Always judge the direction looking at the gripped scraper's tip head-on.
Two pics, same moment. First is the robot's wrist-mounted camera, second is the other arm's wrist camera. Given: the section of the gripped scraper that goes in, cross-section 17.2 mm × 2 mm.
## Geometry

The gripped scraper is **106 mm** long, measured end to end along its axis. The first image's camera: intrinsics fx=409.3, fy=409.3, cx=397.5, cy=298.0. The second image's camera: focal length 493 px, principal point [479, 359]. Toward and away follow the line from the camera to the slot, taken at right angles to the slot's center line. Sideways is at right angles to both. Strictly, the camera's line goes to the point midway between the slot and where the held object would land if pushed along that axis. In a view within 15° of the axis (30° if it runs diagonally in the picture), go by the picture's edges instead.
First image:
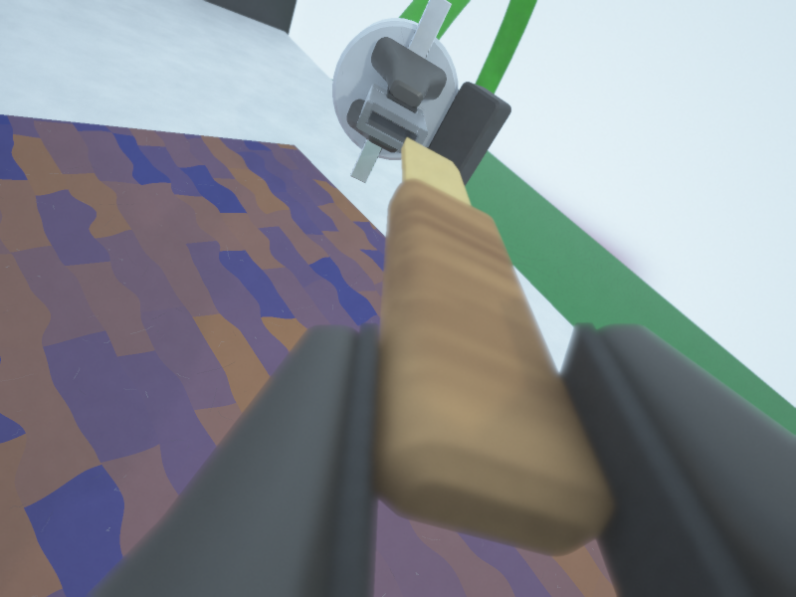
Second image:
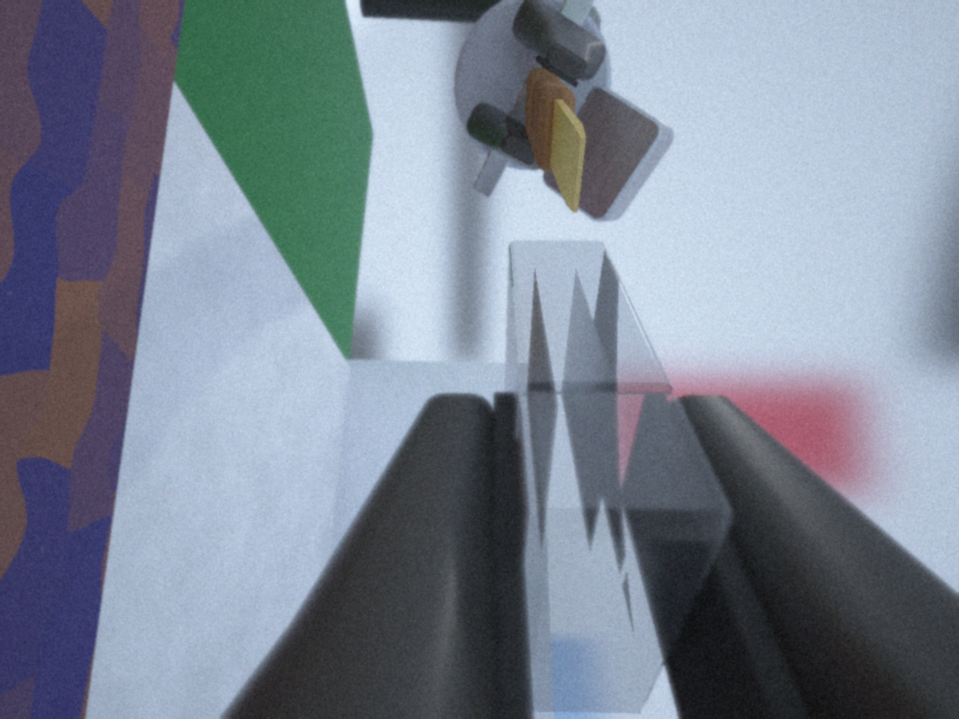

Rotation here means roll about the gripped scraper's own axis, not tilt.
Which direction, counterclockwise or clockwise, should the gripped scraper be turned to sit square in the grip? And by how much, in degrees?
clockwise, 28°
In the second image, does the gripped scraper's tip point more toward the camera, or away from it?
toward
